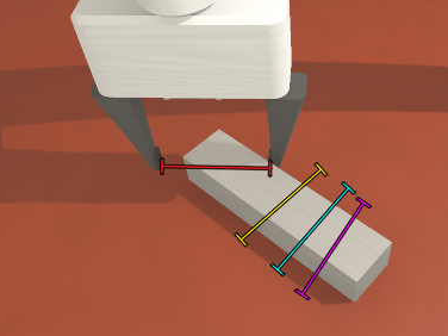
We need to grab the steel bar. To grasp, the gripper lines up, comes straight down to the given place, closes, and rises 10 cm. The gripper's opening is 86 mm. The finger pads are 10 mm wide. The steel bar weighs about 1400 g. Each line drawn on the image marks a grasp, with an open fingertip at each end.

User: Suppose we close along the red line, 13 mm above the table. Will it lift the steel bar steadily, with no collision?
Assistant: No
